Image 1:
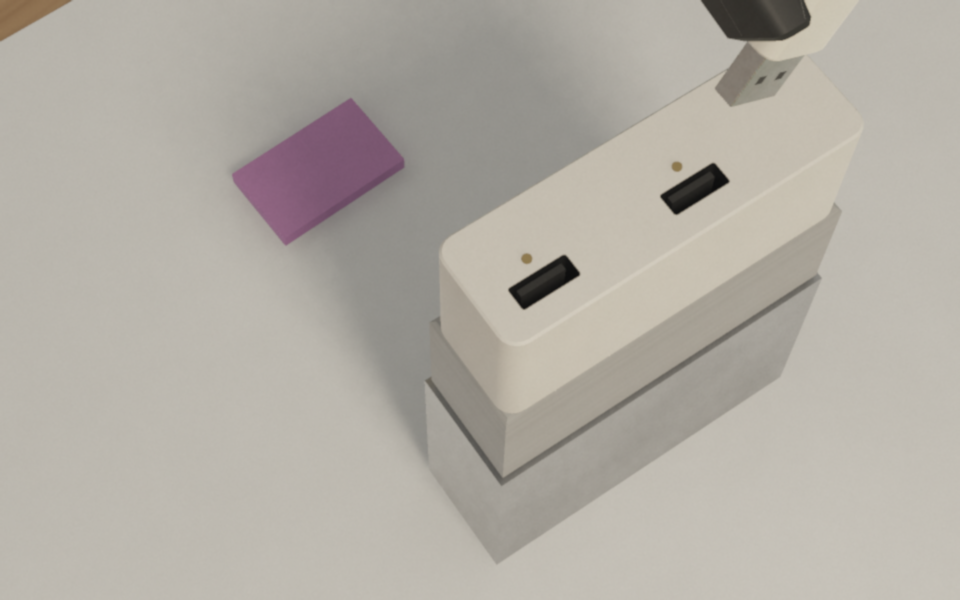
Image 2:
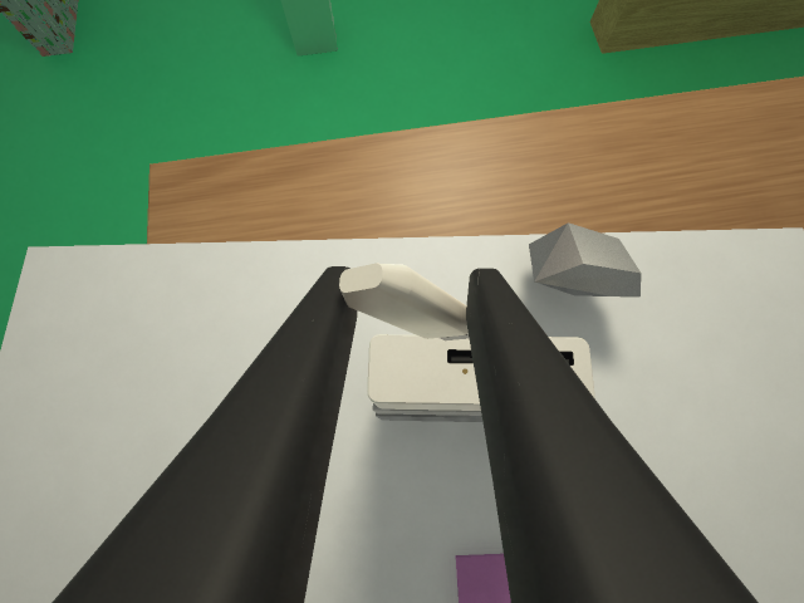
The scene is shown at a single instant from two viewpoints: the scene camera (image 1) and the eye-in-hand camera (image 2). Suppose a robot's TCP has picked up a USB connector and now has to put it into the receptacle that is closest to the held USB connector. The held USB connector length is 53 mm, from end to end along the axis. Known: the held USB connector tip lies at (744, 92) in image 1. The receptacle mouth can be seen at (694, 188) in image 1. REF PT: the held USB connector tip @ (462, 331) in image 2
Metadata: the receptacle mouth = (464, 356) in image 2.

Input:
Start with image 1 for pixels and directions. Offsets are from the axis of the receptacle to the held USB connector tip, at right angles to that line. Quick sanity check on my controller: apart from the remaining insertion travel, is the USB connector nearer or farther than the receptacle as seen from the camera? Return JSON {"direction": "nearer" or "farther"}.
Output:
{"direction": "farther"}
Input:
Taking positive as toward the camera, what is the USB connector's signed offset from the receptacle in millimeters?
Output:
-2.1 mm
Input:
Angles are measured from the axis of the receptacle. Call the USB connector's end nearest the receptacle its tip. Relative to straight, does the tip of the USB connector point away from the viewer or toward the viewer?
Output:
toward
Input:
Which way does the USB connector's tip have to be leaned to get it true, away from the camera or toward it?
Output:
Away
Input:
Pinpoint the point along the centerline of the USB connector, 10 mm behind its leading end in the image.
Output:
(775, 49)
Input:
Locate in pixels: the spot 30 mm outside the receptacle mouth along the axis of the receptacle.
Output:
(716, 100)
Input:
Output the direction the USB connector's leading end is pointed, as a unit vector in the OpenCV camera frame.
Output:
[-0.41, 0.63, 0.66]
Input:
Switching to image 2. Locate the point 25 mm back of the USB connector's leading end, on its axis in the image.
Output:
(424, 311)
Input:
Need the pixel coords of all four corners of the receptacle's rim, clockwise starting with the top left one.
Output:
(447, 349), (481, 349), (482, 363), (447, 363)
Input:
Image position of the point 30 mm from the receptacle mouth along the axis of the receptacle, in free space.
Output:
(476, 338)
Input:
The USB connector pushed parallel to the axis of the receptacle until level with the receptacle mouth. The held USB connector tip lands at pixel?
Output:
(453, 351)
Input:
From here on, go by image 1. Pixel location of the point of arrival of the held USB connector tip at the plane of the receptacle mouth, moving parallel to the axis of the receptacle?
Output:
(719, 184)
